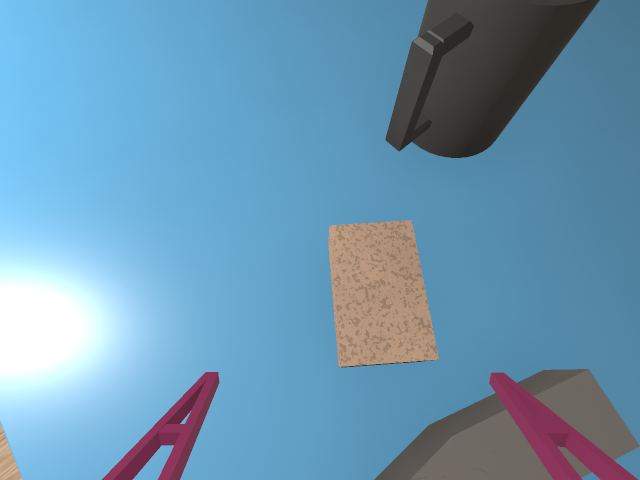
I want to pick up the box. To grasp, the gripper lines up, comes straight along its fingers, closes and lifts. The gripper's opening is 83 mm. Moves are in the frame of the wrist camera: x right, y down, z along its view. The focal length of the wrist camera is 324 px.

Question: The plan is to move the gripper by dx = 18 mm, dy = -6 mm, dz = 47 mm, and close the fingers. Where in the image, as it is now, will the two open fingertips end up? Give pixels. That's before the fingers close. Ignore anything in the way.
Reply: (291, 320) and (475, 320)

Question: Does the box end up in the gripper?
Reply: No.

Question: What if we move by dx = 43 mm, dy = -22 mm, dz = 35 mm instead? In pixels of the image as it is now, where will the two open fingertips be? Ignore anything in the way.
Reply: (349, 289) and (550, 289)

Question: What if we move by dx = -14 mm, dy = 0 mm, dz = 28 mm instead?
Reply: (204, 347) and (416, 347)
